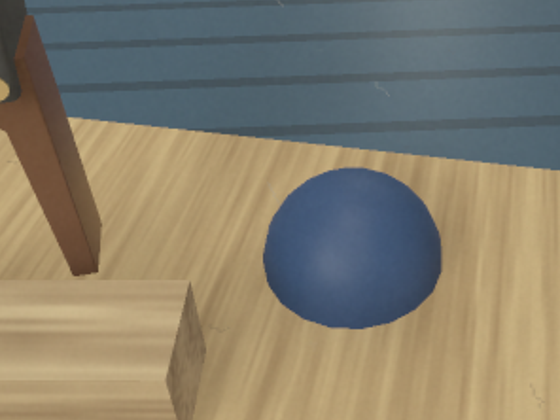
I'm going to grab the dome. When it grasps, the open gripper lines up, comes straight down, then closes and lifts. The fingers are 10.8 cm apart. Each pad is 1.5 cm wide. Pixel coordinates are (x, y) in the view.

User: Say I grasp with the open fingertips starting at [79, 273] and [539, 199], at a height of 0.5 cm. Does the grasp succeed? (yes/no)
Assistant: yes
